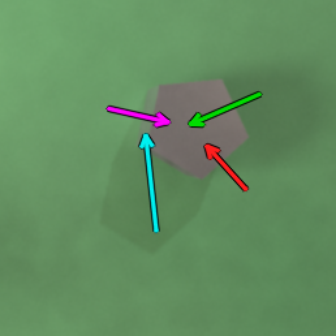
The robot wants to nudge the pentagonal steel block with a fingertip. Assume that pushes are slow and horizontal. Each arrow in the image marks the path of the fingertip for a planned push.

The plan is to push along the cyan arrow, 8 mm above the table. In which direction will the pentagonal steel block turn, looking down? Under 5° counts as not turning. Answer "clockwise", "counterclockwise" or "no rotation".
clockwise
